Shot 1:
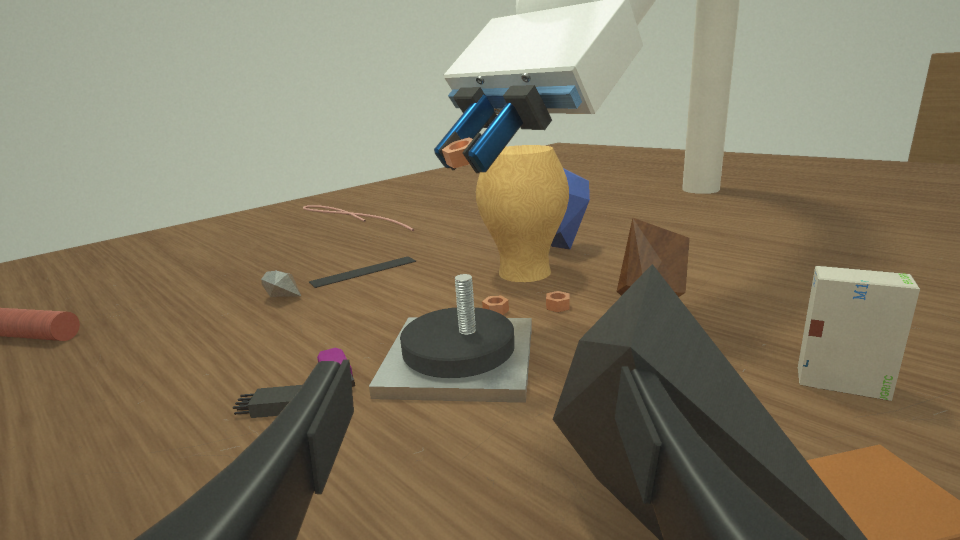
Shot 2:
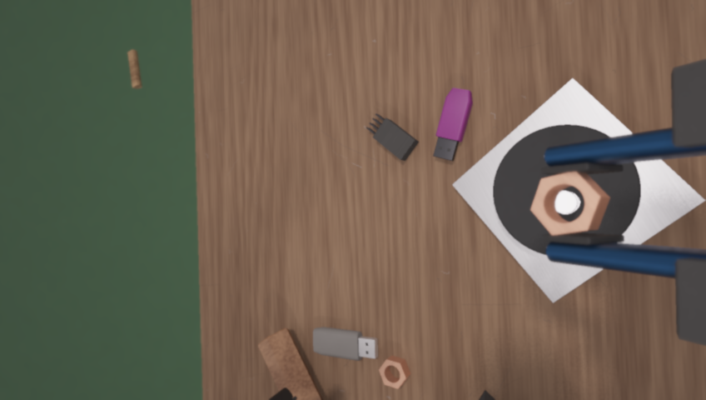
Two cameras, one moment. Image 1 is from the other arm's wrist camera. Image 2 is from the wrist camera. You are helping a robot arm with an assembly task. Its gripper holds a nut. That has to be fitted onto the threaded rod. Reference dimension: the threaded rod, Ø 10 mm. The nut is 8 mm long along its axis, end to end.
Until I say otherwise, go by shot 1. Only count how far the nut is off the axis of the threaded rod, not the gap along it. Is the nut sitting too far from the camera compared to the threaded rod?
Yes
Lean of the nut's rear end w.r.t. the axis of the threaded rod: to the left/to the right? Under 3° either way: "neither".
left
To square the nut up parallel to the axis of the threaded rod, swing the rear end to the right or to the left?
right
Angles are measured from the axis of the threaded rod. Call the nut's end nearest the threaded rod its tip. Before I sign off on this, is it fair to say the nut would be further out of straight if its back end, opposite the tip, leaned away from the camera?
No
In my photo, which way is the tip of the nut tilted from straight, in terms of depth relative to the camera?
Away from the camera
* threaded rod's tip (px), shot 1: (463, 277)
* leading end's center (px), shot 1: (464, 160)
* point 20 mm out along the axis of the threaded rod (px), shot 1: (460, 242)
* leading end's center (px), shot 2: (575, 204)
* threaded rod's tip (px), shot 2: (564, 202)
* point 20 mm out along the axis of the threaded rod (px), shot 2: (561, 202)
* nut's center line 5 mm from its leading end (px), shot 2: (568, 203)
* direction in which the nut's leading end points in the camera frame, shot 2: [0.72, 0.03, 0.69]
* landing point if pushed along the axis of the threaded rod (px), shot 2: (580, 204)
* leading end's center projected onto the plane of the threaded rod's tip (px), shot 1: (472, 274)
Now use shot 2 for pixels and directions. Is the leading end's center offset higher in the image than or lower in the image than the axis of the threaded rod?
lower
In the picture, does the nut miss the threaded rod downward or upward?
It misses downward in the picture.
